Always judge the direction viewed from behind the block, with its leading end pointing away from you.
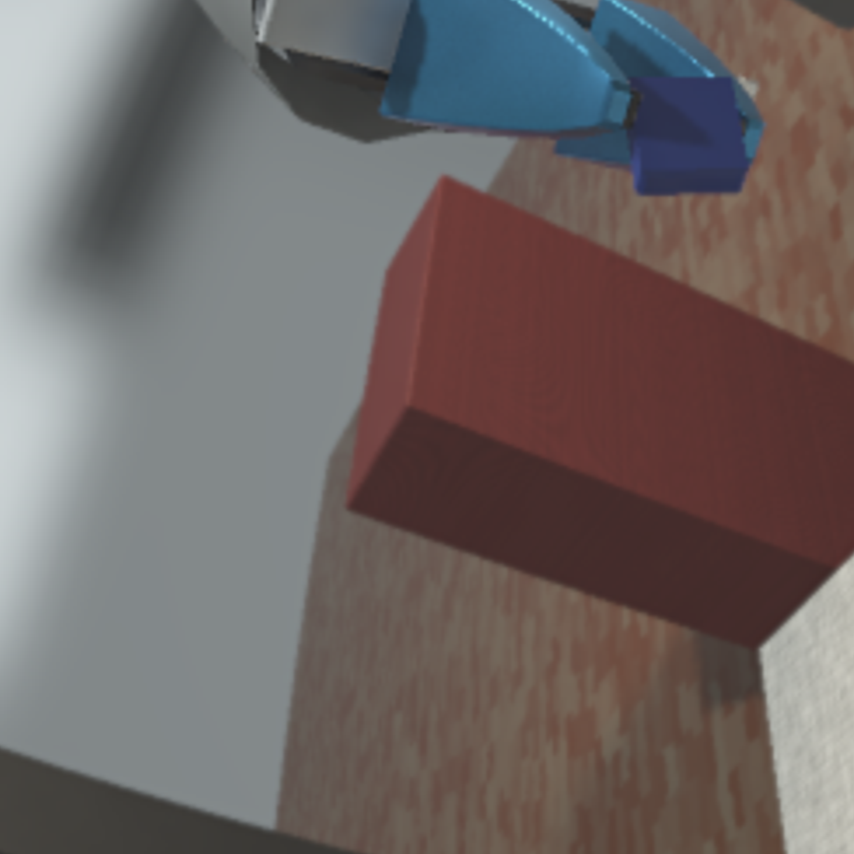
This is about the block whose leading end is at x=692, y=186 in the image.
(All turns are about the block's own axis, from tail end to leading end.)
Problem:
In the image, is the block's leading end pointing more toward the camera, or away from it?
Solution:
Toward
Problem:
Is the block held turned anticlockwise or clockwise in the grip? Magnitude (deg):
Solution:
Clockwise, 22°
